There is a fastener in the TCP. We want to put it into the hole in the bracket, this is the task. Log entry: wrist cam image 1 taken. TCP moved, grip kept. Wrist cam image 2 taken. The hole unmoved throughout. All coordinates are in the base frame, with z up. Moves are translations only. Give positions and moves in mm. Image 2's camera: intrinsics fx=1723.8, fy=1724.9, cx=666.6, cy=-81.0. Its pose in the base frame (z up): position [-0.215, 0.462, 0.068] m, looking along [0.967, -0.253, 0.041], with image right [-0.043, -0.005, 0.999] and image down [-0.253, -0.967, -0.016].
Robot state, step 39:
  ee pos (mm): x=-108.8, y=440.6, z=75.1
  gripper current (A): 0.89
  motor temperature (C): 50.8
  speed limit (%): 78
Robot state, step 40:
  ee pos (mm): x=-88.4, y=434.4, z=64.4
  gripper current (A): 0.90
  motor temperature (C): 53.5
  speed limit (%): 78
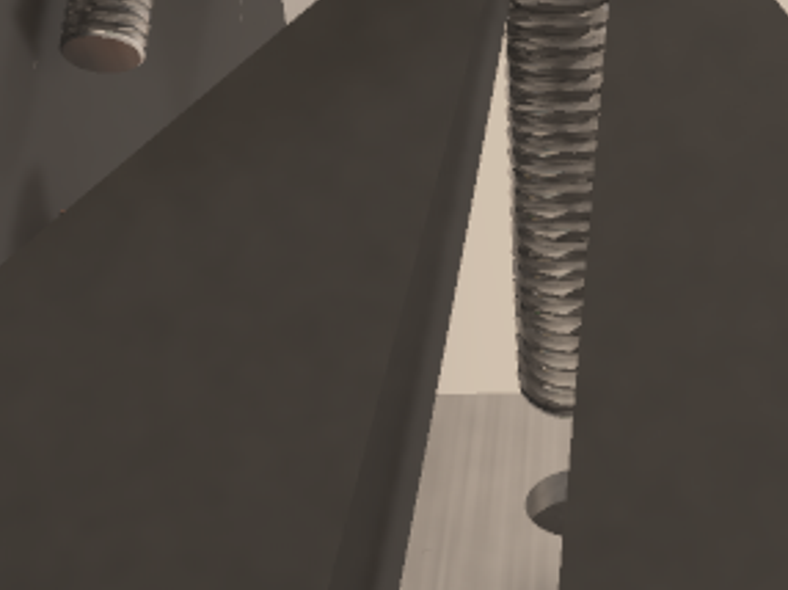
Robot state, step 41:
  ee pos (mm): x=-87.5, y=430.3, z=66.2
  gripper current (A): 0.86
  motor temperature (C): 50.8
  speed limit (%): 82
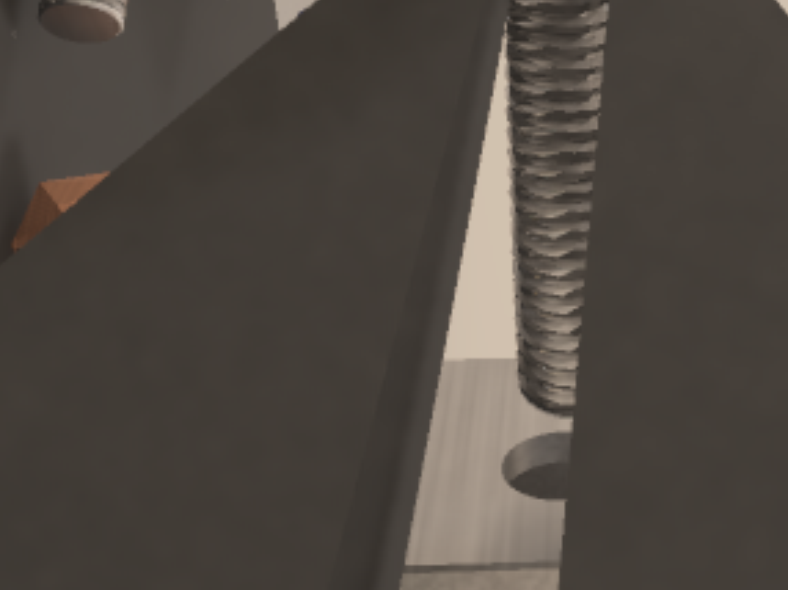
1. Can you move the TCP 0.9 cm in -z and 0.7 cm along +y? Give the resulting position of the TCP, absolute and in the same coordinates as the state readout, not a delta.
x=-87.5, y=437.3, z=57.2
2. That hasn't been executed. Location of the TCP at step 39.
x=-108.8, y=440.6, z=75.1
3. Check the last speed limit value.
82%
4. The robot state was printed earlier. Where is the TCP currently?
x=-87.5, y=430.3, z=66.2
